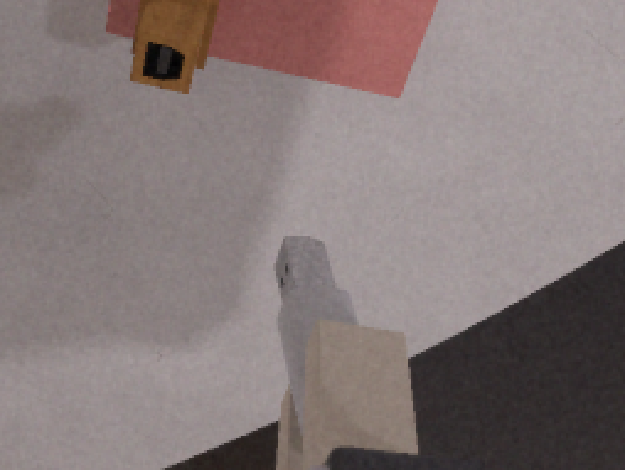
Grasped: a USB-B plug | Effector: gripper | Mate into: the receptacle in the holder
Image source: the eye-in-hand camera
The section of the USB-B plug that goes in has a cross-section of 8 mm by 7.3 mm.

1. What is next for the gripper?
Swing the USB-B plug's back end 12 deg to the left, pivoting on its tip. Move the USB-B plug 0.031 m to the left and 0.006 m nearer to the camera. Then slide it straight in.
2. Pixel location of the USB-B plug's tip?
[299, 250]
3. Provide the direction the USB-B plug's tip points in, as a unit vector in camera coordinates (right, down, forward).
[-0.22, -0.59, 0.78]
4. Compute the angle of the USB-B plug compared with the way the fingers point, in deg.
13 deg
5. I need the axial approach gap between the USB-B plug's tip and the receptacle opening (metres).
0.040 m
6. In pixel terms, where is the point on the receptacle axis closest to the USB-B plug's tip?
[124, 197]
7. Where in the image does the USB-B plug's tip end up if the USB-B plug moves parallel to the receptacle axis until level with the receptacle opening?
[304, 111]
